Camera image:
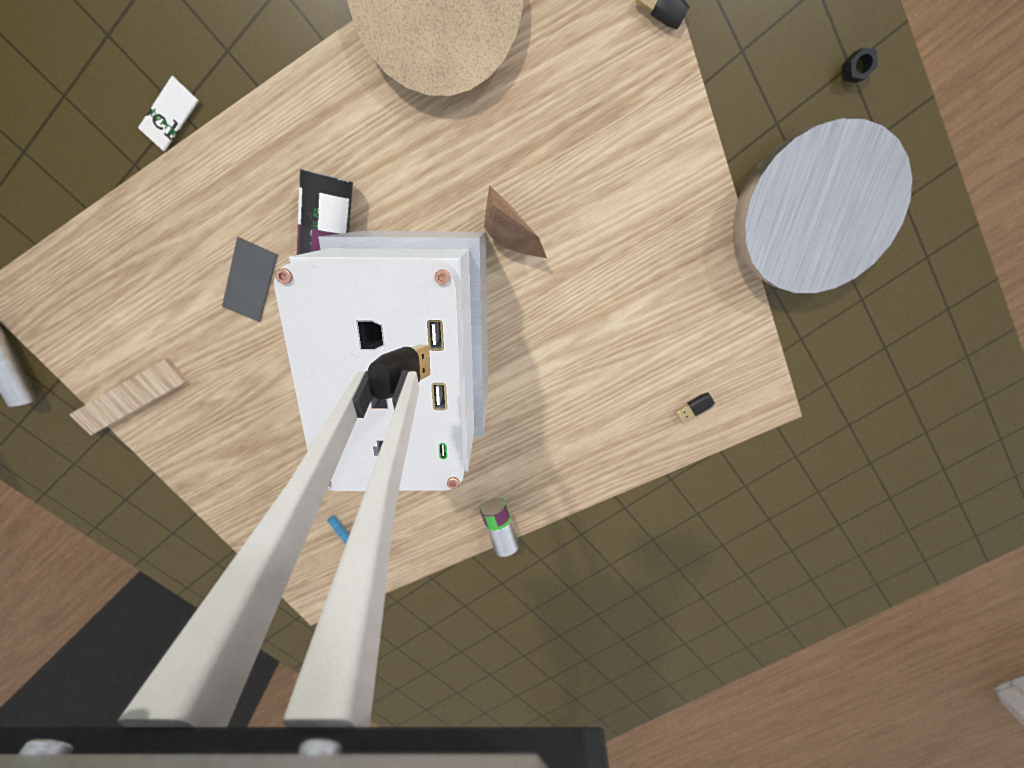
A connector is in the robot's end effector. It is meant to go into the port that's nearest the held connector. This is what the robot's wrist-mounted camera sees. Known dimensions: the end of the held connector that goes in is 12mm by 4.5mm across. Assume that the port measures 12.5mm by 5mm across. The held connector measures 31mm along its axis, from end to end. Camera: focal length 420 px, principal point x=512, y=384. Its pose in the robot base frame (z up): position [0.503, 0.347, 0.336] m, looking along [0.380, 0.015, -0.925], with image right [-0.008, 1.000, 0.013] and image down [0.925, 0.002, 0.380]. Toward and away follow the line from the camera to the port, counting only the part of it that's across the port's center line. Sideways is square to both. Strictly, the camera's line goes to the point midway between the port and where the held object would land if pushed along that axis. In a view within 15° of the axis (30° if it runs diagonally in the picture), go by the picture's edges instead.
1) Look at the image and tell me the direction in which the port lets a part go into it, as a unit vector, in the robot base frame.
[0.00, 0.00, -1.00]
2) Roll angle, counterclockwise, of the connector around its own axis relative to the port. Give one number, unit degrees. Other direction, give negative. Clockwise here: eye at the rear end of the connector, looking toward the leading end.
1
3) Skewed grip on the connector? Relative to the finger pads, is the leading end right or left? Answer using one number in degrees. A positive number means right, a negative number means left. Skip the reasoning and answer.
16
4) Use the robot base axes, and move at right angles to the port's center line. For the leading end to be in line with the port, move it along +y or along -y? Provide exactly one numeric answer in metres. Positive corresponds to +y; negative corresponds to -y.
-0.0006
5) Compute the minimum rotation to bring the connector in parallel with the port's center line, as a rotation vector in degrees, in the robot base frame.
[-17, 6, 0]
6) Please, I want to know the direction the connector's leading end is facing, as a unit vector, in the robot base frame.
[0.10, 0.29, -0.95]
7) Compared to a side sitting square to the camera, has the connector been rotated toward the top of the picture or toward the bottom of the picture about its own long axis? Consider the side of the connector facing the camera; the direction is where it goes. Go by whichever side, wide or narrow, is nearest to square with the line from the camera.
Down
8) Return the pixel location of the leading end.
x=424, y=359
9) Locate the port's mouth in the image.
x=435, y=335
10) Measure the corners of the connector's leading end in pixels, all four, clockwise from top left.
x=418, y=344, x=429, y=344, x=430, y=375, x=420, y=374
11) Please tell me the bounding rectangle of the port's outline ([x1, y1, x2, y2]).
[429, 322, 441, 348]
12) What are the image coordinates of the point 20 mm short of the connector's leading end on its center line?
x=397, y=372
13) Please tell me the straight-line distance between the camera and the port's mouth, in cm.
19.5 cm
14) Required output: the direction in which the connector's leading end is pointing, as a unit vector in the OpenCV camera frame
[0.27, -0.27, 0.92]
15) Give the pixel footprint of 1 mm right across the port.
2.3
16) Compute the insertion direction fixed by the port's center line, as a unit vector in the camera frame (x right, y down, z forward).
[-0.01, -0.38, 0.92]
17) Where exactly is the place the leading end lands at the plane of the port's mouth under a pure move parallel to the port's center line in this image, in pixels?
x=437, y=337
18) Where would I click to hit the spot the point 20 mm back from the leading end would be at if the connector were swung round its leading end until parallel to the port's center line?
x=414, y=378
